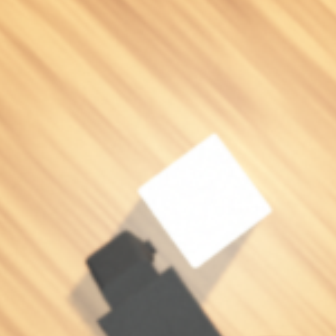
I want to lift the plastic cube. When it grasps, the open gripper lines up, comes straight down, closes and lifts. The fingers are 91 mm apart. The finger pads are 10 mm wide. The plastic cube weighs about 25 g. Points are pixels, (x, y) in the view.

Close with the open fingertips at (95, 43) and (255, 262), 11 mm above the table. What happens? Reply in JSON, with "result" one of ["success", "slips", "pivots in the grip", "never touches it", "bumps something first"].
{"result": "success"}
